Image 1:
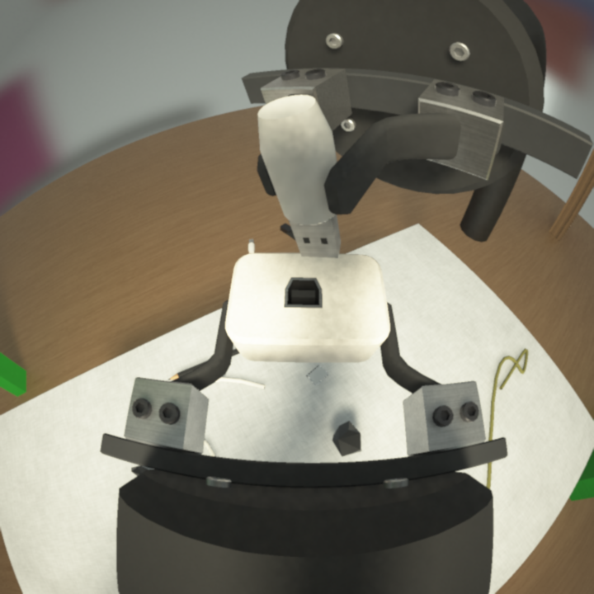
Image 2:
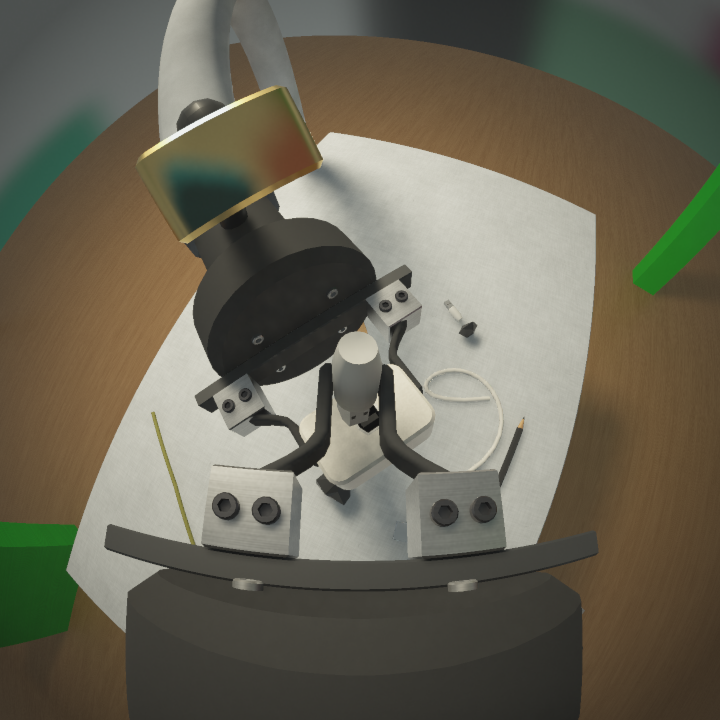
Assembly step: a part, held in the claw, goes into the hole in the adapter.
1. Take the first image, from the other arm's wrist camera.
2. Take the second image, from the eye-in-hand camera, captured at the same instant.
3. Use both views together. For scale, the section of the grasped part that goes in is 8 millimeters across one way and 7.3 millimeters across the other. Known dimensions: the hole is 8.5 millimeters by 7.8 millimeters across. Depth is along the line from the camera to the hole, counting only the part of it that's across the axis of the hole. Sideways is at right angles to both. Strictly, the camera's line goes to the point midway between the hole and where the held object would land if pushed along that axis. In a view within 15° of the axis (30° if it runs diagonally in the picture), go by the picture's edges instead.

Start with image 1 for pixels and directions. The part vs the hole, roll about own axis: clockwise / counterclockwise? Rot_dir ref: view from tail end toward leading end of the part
clockwise
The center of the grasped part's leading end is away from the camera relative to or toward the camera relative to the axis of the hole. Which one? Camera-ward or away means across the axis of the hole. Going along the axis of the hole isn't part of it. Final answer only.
away
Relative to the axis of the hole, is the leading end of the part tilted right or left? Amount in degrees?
right, 12°
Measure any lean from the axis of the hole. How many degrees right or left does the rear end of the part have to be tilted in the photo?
12° right.
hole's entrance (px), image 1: (303, 292)
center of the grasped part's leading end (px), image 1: (322, 244)
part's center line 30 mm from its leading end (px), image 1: (289, 117)
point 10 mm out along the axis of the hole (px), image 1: (303, 271)
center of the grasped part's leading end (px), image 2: (354, 413)
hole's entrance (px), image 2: (369, 419)
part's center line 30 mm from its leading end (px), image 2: (357, 352)
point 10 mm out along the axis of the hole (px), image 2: (365, 409)
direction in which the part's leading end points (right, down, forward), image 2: [-0.04, 0.57, 0.82]
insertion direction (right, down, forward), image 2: [0.14, 0.46, 0.88]
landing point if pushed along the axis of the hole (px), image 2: (362, 429)
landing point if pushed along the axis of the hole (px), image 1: (318, 286)
